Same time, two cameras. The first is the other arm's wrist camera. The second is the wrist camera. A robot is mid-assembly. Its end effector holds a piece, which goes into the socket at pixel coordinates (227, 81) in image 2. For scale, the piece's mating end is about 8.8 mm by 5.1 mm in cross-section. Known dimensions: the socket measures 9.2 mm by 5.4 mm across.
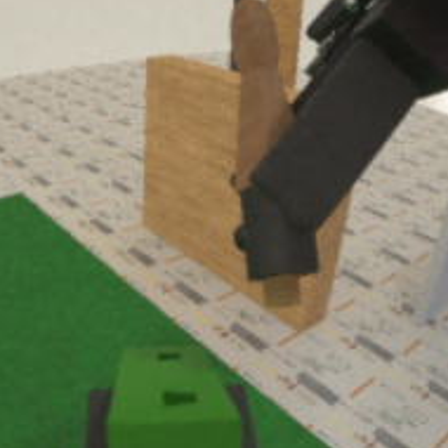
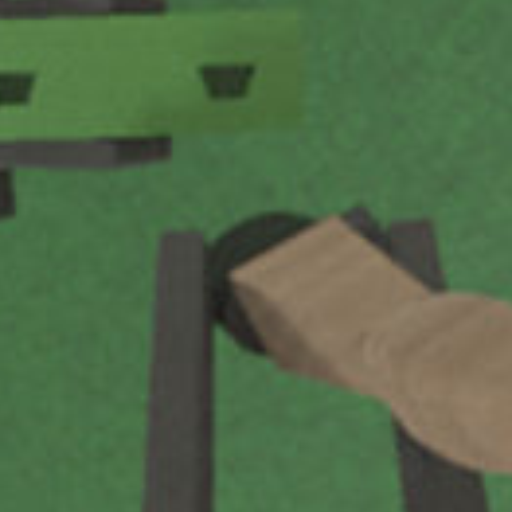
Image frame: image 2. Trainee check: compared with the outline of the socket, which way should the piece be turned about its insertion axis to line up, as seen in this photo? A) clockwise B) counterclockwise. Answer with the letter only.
A
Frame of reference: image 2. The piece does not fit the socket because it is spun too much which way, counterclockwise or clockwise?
counterclockwise
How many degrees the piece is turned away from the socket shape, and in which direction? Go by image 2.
24° counterclockwise
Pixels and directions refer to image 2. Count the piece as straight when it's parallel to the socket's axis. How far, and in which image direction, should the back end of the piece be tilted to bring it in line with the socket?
10° to the left
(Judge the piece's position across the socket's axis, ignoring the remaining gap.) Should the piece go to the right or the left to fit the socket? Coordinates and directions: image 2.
It should go to the left.
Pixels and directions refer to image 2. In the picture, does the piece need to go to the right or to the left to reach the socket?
It needs to go to the left.
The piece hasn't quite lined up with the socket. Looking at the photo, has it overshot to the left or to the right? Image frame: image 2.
It has overshot to the right.
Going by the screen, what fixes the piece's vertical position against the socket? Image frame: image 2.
Bring it higher
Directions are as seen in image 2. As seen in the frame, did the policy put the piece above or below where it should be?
Below
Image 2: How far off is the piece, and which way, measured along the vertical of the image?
26.2 mm toward the bottom
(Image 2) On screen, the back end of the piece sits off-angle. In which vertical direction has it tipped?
Up
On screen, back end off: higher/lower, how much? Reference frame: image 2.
Higher, 2°
